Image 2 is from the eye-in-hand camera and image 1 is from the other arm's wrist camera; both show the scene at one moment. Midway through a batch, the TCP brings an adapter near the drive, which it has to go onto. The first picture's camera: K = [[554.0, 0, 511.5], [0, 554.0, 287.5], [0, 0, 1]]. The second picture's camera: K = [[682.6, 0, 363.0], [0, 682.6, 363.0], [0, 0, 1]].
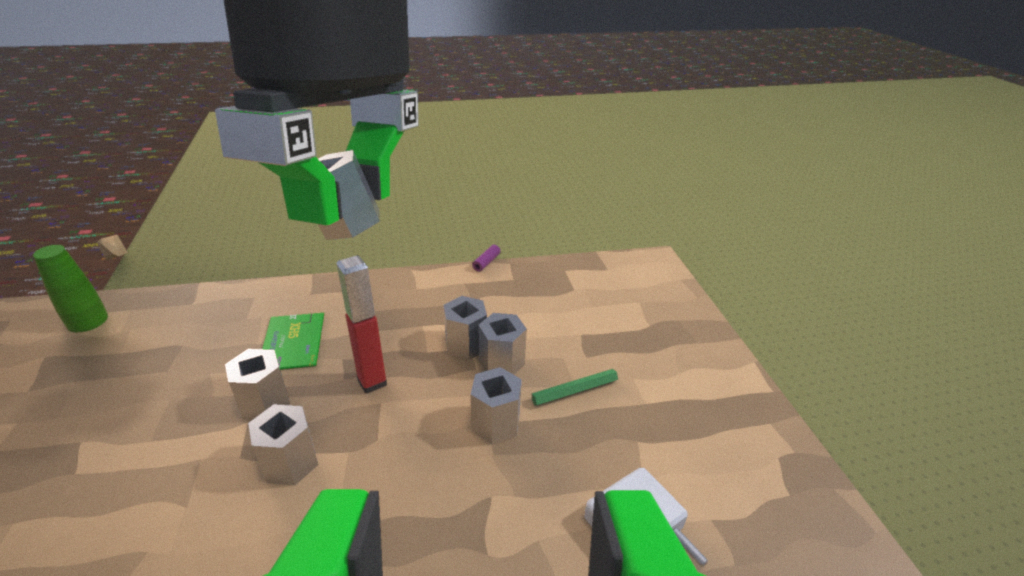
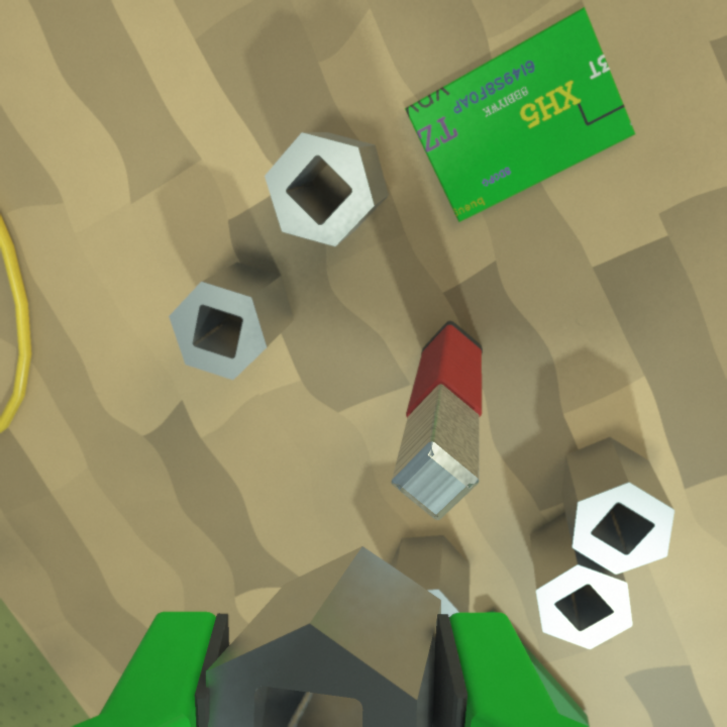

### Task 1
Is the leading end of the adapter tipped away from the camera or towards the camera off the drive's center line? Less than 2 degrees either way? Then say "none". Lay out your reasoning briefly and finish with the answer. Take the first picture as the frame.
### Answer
If it were straight, the adapter would be seen about 61° from end-on
It's seen about 69° from end-on
Its rear end leans 69 - 61 = 8° away from the camera, so its leading end points towards the camera
So: towards

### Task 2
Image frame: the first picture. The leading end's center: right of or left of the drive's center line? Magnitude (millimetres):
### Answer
right, 3.9 mm

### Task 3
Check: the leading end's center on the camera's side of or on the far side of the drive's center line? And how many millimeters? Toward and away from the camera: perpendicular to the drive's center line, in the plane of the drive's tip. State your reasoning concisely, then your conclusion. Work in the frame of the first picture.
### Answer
The first picture: leading end at x=353, y=224, drive at x=351, y=261
The second picture: leading end at x=360, y=636, drive at x=433, y=486
Let g be the gap along the axis, d the offset away from the first picture's camera, and s the offset to the right in the first picture
s ≈ 3.9 mm
In the first picture it looks 16.9 mm out along the axis: 0.84 g + 0.54 d = 16.9
In the second picture it looks 25.1 mm out along the axis: 0.49 g - 0.57 d + 0.66 s = 25.1
Solving: g = 29.3 mm, d = -14.3 mm
So: camera's side, 14.3 mm

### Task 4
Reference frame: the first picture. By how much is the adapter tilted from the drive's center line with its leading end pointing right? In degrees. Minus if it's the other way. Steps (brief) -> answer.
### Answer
Leading end at x=353, y=224
30 mm back along its center line: x=325, y=165
If it were straight, that would be at x=343, y=164
The difference has a component of 18.6 px left
At about 2.4 px/mm, that's 18.6 / 2.4 = 7.8 mm
Its rear end leans asin(7.8 / 30) = 15° that way, so its leading end points right
So: +15

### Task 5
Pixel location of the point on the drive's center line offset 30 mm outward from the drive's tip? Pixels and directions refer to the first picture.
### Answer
x=342, y=210

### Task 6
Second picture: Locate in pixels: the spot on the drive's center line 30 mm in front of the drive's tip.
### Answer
x=421, y=583

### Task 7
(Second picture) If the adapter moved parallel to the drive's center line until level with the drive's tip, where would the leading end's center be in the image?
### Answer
x=384, y=534

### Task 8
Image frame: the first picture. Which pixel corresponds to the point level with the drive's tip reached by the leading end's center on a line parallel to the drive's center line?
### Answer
x=362, y=276
